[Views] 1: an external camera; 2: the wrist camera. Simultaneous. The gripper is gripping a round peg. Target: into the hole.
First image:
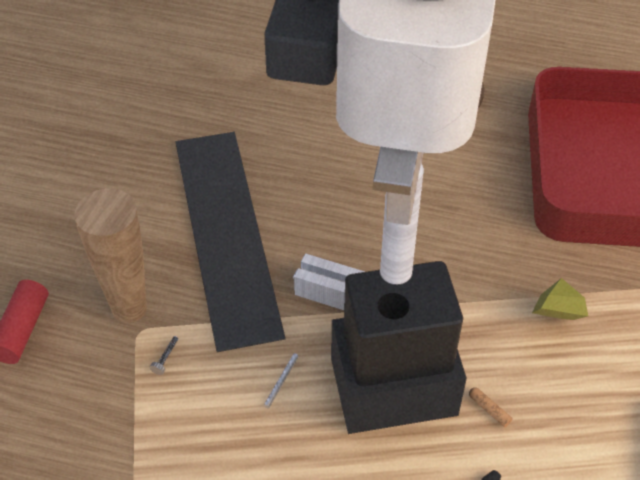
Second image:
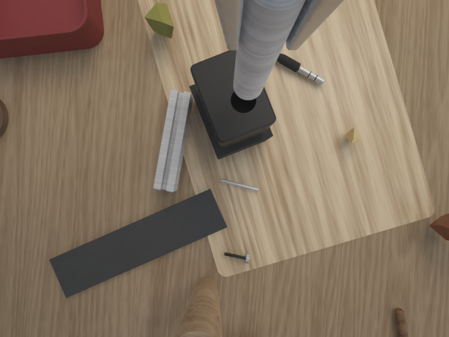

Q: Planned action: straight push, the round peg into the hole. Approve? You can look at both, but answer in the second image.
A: Yes. It's lined up and straight, so guide it straight in.
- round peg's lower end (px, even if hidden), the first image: [395, 273]
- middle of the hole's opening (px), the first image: [393, 306]
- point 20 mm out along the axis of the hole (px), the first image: [395, 284]
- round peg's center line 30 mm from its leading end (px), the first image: [399, 237]
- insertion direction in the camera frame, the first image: [0.00, 0.62, 0.78]
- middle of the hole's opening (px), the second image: [243, 100]
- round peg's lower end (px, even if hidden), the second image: [247, 86]
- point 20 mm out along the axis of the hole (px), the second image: [246, 90]
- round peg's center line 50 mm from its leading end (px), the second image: [260, 40]
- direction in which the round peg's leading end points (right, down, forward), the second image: [0.01, 0.00, 1.00]
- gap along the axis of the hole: 0.029 m
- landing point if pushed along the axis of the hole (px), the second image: [243, 100]
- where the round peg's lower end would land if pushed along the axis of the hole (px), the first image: [392, 306]
